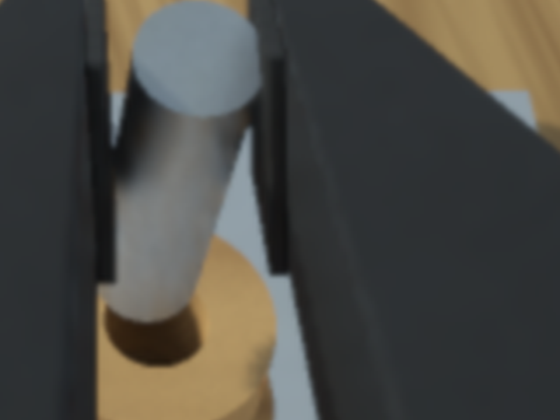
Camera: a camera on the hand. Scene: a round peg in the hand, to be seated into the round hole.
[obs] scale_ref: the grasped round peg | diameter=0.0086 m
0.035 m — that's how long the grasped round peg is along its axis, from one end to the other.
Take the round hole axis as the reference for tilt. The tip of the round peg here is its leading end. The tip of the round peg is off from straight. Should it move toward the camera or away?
toward

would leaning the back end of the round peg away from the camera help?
yes

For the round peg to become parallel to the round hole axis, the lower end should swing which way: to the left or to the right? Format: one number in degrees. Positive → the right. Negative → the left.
1.8

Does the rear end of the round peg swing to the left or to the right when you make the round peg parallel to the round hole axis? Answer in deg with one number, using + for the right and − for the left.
-1.8

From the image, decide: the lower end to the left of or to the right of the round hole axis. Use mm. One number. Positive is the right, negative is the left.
-2

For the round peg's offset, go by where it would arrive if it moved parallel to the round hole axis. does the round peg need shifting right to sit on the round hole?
yes

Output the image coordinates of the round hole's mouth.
(156, 320)

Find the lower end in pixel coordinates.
(145, 271)

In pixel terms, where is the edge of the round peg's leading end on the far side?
(154, 224)

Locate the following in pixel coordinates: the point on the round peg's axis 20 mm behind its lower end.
(173, 159)

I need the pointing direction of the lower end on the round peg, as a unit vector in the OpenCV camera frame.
[-0.08, 0.45, 0.89]

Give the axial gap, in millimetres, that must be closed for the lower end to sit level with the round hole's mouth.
8 mm

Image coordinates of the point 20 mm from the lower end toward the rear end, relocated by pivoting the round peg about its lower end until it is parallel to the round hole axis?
(170, 130)

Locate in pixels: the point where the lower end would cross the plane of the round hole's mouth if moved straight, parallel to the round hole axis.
(136, 320)

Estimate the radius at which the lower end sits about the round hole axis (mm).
2
